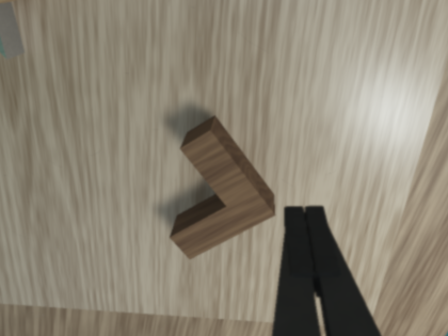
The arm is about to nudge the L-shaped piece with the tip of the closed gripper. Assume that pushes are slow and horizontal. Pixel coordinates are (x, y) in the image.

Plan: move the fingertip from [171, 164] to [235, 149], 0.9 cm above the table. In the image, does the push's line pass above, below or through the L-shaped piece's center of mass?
Above it

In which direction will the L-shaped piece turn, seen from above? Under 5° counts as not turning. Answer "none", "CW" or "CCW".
CW
